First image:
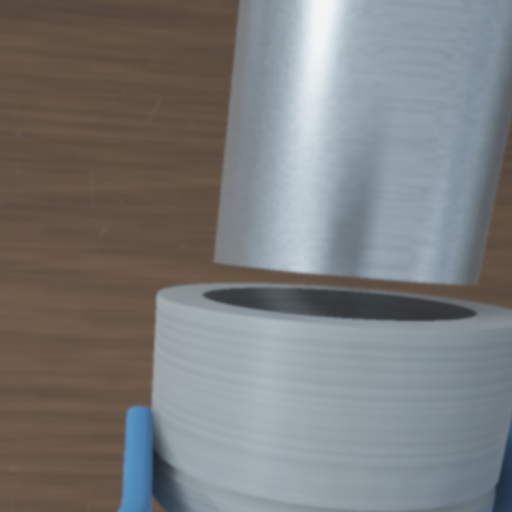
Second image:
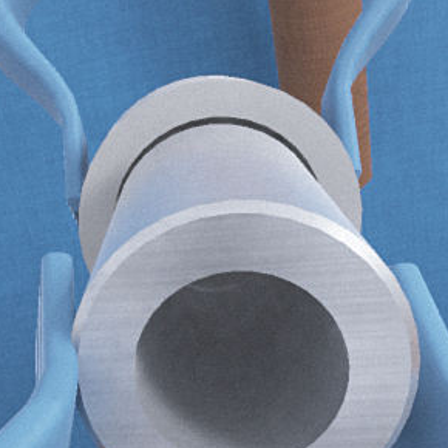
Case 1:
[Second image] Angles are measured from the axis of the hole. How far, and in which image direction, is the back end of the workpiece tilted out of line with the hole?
2° to the left

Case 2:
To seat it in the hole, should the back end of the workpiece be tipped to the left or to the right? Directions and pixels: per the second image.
right

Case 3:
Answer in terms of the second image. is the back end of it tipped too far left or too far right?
left

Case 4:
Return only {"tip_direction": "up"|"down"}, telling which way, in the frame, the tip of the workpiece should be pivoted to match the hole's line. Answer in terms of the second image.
{"tip_direction": "down"}

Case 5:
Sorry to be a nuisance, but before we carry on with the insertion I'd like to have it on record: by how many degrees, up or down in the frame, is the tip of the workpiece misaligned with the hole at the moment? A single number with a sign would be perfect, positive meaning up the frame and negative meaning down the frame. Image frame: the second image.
+2°
